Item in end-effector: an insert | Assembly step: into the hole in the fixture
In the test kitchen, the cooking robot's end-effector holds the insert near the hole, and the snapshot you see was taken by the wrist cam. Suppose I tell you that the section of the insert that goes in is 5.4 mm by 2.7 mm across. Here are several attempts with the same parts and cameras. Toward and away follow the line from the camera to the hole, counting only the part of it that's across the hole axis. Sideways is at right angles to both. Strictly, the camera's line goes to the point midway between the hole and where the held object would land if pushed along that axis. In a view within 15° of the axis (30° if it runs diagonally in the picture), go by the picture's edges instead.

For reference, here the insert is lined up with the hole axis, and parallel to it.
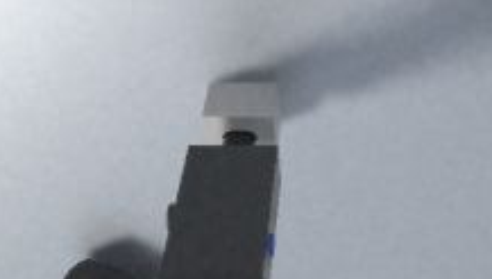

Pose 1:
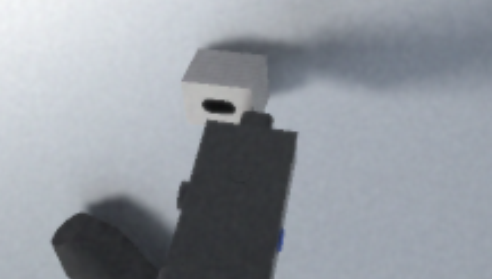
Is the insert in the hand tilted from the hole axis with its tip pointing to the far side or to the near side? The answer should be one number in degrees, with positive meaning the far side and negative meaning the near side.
-5
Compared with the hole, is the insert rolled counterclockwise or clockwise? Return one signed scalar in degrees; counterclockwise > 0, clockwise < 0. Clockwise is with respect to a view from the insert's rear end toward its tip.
-7

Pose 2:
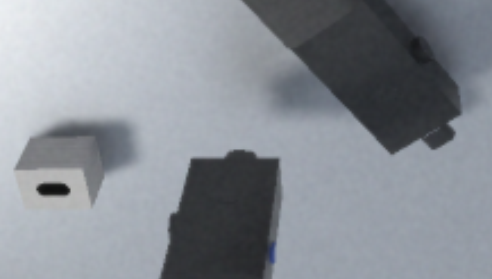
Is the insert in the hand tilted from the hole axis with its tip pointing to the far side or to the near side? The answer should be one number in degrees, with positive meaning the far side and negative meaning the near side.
0
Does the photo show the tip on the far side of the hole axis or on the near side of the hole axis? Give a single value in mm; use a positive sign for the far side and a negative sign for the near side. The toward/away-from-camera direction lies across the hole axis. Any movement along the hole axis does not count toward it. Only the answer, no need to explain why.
-19
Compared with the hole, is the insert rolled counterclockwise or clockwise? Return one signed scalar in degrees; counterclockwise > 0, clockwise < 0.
-1

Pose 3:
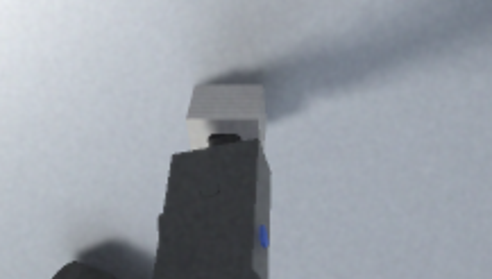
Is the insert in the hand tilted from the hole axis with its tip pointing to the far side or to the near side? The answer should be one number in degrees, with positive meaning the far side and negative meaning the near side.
+1
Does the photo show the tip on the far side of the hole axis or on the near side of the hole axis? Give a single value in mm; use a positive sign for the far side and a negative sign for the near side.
0
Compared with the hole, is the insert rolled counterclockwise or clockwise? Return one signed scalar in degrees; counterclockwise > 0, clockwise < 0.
+11

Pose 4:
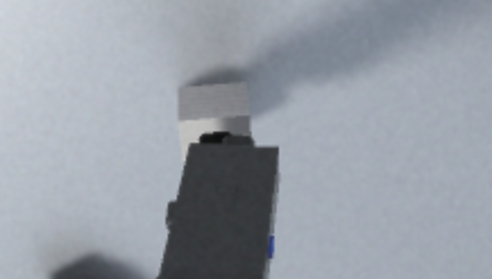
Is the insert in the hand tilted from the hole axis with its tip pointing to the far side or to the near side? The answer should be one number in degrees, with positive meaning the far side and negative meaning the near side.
-1
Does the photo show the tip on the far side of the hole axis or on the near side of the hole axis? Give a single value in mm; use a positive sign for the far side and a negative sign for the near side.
-1
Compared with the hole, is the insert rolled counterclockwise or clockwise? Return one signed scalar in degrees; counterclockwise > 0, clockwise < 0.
-2

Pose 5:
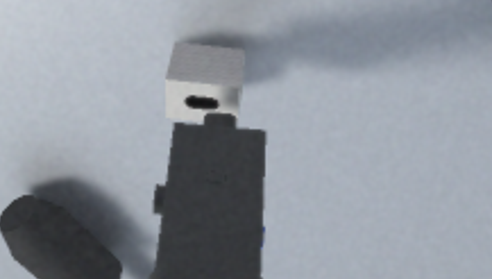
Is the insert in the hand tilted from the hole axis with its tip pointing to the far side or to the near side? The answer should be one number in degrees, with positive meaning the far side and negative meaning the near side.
0
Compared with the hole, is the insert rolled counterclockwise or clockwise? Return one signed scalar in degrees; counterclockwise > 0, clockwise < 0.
-3

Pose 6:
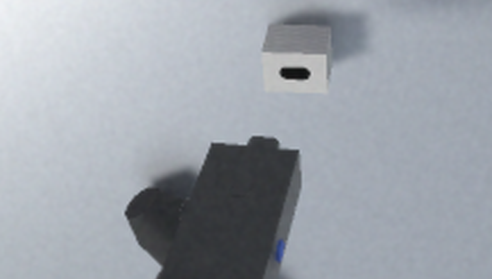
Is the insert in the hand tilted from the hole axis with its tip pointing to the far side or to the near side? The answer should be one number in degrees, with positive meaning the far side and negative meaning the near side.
-1
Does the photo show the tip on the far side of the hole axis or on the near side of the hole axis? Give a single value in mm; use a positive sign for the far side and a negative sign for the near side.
-1
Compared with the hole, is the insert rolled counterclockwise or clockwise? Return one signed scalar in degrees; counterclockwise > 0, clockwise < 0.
0
